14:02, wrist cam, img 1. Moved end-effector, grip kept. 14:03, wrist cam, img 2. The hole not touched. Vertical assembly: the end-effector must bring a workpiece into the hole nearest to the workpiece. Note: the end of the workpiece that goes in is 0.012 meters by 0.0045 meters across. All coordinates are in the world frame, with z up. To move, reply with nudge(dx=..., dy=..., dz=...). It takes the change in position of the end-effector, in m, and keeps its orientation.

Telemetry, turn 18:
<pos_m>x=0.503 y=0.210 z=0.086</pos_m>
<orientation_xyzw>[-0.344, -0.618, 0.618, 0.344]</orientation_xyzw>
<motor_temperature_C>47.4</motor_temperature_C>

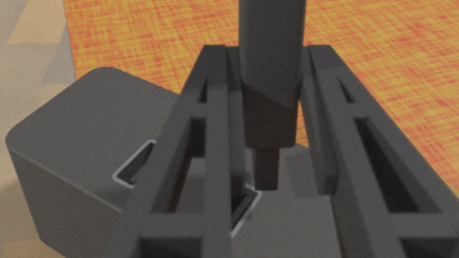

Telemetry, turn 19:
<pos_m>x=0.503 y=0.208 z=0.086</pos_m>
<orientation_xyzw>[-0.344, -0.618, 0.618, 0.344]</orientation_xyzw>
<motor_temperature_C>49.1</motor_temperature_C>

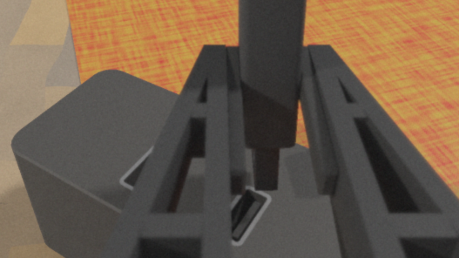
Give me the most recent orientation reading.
[-0.344, -0.618, 0.618, 0.344]

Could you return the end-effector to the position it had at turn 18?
nudge(dx=0.000, dy=0.002, dz=0.000)

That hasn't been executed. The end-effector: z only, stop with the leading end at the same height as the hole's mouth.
nudge(dx=0.000, dy=0.000, dz=-0.006)
